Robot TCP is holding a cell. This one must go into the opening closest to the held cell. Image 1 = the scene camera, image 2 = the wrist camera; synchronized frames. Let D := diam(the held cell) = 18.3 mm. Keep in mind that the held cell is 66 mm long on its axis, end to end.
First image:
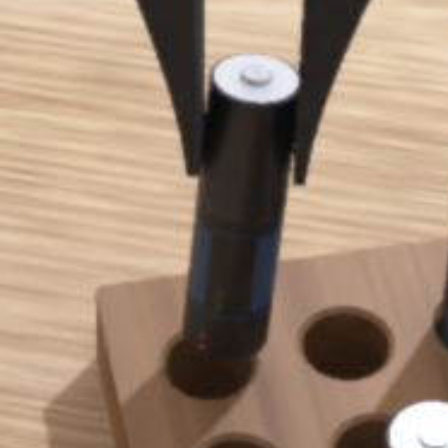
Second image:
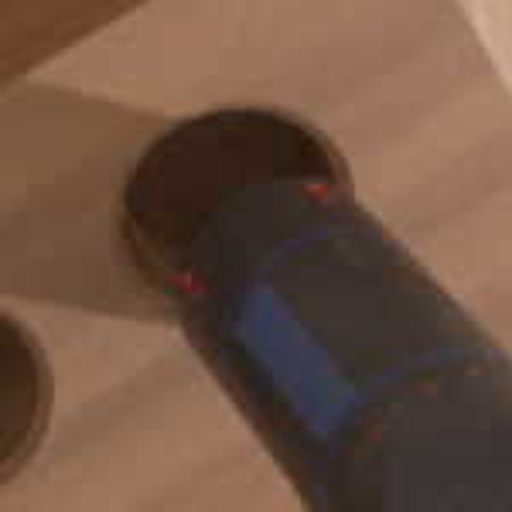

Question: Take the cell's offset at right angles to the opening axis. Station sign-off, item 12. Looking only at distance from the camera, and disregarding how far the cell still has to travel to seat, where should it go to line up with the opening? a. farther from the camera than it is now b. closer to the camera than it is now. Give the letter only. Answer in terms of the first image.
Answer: b

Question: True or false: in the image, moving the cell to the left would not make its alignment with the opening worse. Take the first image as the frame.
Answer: True

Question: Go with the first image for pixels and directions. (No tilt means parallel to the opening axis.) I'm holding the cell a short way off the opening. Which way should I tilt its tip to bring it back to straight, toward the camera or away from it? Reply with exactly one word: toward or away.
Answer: away

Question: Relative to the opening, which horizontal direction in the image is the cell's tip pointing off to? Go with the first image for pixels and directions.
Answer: Left

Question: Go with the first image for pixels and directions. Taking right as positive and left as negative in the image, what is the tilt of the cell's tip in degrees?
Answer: -3.6°
